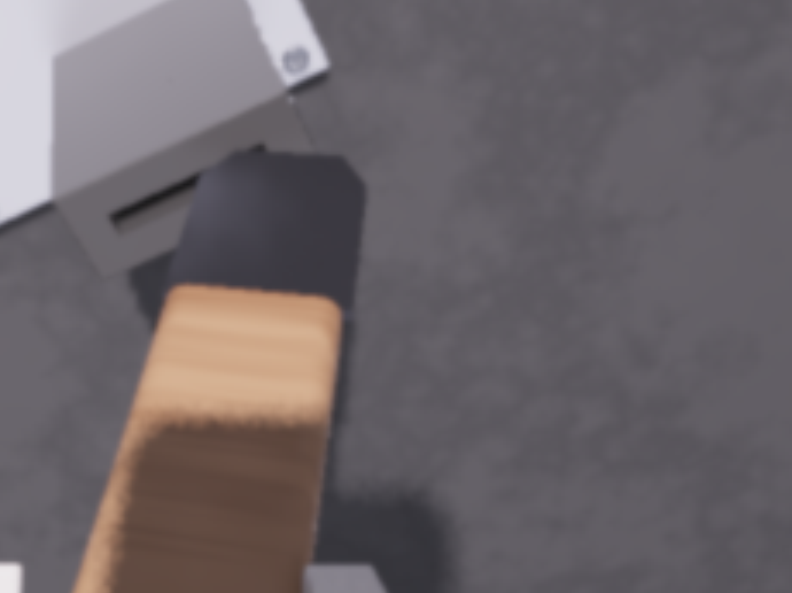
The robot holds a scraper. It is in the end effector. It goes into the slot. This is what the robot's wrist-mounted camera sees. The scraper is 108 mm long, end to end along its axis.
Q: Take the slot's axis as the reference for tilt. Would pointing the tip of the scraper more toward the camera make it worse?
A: Yes

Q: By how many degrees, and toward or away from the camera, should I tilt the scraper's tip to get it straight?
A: 2 degrees, away from the camera.

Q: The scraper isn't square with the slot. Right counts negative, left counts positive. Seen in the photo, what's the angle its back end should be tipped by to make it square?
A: -18°

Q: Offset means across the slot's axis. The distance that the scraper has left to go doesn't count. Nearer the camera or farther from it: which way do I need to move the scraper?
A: Farther from it.

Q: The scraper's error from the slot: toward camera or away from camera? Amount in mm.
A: Toward camera, 2.5 mm.

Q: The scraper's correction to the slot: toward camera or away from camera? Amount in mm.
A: Away from camera, 2.5 mm.

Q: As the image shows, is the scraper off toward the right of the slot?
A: Yes

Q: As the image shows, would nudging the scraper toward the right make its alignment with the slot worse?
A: Yes

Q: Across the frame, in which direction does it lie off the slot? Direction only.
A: right

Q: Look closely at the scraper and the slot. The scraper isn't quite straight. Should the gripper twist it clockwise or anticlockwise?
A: anticlockwise
